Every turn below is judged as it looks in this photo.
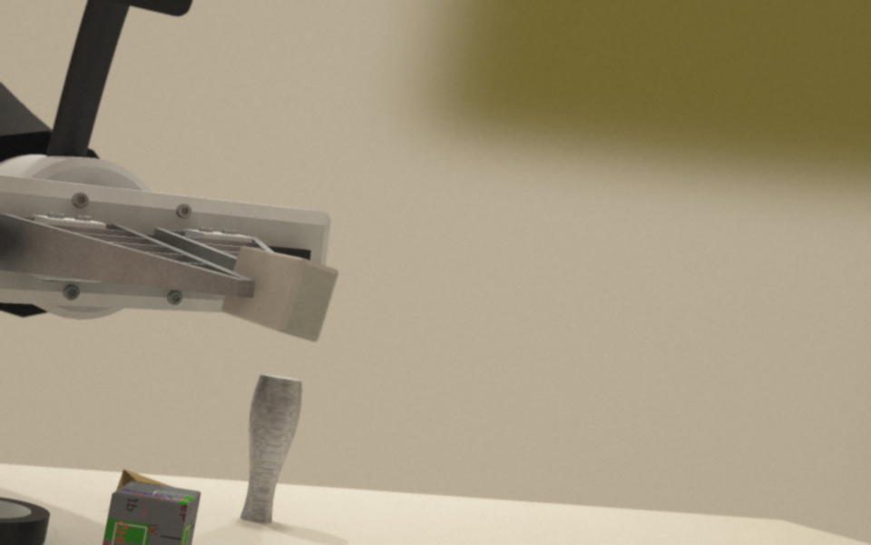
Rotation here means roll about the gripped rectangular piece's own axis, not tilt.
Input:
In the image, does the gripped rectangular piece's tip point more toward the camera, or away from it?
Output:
Toward
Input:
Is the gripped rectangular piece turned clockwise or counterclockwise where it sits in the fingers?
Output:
Clockwise
